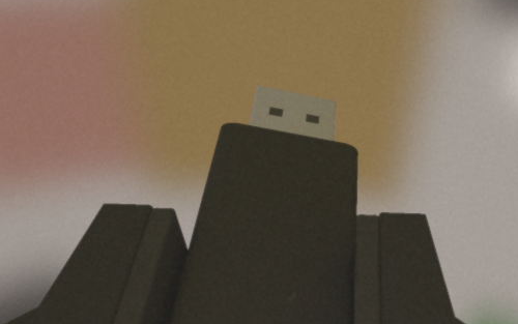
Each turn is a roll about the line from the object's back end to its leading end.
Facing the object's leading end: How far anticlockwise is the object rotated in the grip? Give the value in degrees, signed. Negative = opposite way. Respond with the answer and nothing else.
10.5
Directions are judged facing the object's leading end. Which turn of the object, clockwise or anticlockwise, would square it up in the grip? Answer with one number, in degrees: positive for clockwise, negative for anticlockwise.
10.5
